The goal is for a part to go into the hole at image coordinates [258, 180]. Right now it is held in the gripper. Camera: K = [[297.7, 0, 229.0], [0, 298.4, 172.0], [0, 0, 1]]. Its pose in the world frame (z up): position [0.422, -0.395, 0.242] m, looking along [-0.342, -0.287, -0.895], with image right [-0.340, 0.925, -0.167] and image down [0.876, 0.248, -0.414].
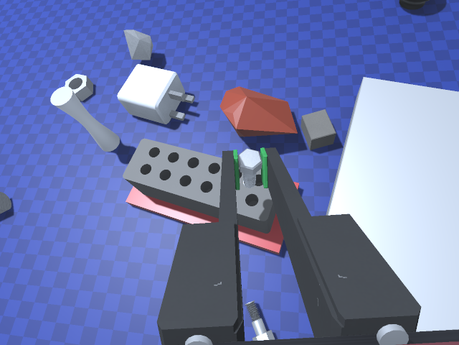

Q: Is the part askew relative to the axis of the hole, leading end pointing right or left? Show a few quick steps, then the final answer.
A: Leading end at (249,182)
20 mm back along its center line: (249,166)
If it were straight, that would be at (245,169)
The difference has a component of 4.6 px right
At about 1.76 px/mm, that's 4.6 / 1.76 = 2.6 mm
Its top leans asin(2.6 / 20) = 7° that way, so its leading end points left
=> Left
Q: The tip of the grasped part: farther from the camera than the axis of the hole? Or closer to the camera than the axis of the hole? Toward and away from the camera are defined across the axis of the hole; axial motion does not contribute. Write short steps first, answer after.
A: Leading end at (249,182), hole at (258,180)
Gap along the axis ≈ 24.1 mm
Pushed straight in, it lands at (253,196)
Its miss has a component of 14.2 px closer to the camera
Scale that way ≈ 1.31 px/mm
Offset = 14.2 / 1.31 = 10.8 mm
=> Closer
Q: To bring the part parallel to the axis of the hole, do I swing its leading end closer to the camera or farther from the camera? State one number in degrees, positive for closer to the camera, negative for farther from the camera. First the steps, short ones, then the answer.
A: Leading end at (249,182)
20 mm back along its center line: (249,166)
If it were straight, that would be at (245,169)
The difference has a component of 2.4 px farther from the camera
At about 1.58 px/mm, that's 2.4 / 1.58 = 1.5 mm
Its top leans asin(1.5 / 20) = 4° that way, so its leading end points closer to the camera
=> -4
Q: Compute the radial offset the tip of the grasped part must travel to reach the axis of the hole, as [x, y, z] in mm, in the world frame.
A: [-12.6, 0.1, 0.0]
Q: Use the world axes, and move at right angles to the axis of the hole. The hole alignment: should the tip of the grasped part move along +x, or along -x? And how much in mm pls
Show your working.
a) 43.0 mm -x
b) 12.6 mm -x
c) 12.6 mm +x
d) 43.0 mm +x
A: Move right ≈ 6.5 mm, along [-0.51, 0.86, 0.00]
Move farther from the camera ≈ 10.8 mm, along [-0.86, -0.51, 0.00]
x: 6.5 × -0.51 + 10.8 × -0.86 = -12.6 mm
=> b
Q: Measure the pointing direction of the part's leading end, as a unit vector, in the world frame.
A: [0.13, -0.07, -0.99]
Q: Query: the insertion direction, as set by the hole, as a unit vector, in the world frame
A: [0.00, 0.00, -1.00]
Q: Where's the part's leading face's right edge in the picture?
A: (255,181)
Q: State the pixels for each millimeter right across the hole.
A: 1.4
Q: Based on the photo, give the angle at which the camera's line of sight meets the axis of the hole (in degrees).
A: 23°
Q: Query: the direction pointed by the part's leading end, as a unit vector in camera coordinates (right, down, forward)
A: [0.05, 0.51, 0.86]
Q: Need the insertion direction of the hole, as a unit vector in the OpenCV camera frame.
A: [0.17, 0.41, 0.89]
